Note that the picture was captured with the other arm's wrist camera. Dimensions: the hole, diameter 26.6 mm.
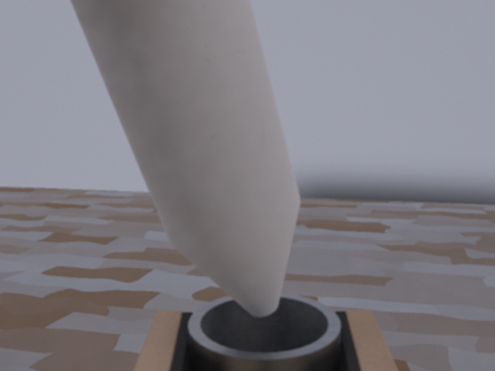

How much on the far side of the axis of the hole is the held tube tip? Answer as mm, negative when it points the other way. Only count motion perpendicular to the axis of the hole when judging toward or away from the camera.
+2.5

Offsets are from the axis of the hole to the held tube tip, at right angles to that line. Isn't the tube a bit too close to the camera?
No

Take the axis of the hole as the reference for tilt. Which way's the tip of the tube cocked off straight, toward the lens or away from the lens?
Away

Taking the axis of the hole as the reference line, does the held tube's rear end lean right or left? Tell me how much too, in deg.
Left, 14°

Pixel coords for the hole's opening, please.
[264, 321]

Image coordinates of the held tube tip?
[263, 306]

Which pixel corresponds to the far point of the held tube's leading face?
[262, 296]

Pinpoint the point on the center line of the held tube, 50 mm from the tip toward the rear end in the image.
[189, 80]

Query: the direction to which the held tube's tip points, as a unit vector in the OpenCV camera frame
[0.25, 0.83, 0.50]

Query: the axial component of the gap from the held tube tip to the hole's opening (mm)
2.3 mm

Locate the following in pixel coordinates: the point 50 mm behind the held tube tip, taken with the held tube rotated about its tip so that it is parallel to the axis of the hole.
[262, 60]

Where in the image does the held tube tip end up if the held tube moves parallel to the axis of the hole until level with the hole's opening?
[263, 316]

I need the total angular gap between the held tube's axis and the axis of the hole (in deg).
21°
